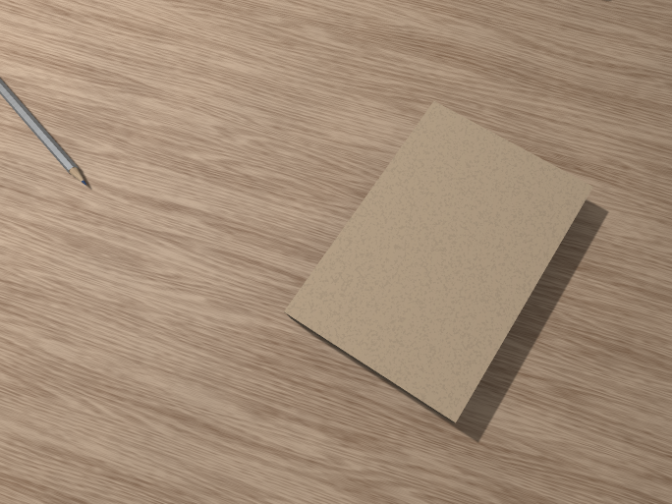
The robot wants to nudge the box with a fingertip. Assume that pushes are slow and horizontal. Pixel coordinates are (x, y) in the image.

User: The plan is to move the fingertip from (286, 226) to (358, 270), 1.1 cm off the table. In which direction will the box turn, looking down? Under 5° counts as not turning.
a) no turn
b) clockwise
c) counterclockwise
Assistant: c
